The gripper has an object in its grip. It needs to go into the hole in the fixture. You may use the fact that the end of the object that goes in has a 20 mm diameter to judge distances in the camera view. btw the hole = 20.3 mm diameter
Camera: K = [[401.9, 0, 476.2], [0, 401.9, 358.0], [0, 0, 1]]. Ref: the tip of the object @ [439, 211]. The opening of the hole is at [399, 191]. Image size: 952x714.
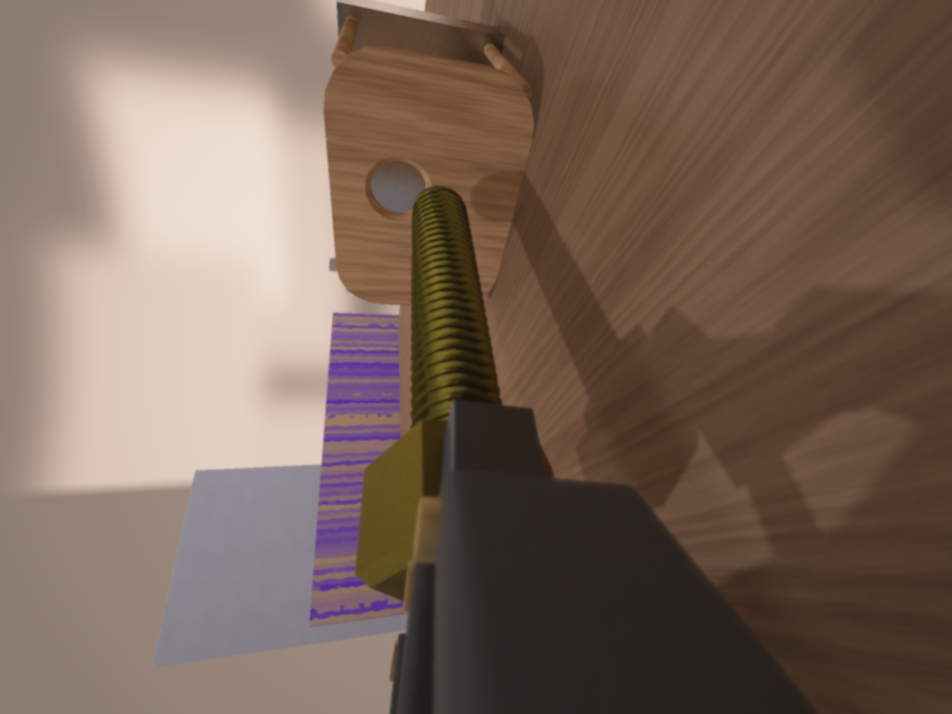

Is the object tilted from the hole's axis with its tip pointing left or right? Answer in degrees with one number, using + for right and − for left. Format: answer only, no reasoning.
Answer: +3
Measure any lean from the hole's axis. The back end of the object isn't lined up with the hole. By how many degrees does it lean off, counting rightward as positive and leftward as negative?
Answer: -3°
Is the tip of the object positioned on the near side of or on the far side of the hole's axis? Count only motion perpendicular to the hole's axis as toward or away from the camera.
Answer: far side
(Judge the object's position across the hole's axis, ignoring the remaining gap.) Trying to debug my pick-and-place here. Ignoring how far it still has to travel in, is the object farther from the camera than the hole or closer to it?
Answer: Farther
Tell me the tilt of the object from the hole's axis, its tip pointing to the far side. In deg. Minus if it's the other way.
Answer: 0
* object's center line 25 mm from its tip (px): [442, 249]
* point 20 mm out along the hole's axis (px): [400, 217]
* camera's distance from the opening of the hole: 16.3 cm
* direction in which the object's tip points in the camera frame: [-0.11, -0.73, 0.68]
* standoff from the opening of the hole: 11.0 mm
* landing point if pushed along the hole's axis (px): [436, 197]
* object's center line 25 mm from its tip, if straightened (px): [446, 249]
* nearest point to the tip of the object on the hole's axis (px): [399, 205]
